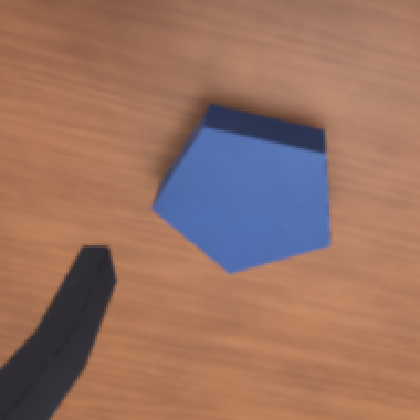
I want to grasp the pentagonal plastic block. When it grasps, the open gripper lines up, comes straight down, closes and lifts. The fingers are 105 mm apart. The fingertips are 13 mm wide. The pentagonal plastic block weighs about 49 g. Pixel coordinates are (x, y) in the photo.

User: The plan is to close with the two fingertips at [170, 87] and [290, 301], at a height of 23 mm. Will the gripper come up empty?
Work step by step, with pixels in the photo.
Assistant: Way in: clear.
Between the pads: nothing. They close 7 mm short of it.
Answer: Yes.
